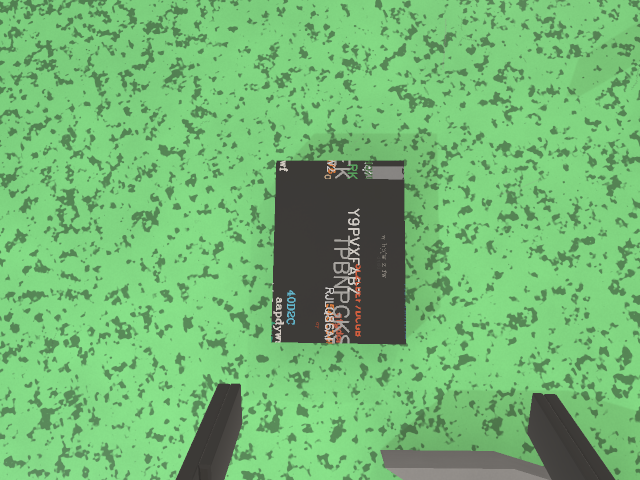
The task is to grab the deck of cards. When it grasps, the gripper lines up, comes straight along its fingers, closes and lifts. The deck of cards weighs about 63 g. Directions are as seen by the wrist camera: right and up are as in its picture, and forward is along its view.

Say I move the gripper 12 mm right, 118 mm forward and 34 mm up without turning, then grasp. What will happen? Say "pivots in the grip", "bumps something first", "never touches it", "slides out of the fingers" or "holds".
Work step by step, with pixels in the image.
Open fingertips: (305, 251) and (450, 254)
Their height above the table: 3 mm
Way in: a finger hits the deck of cards at (301, 273).
Answer: bumps something first
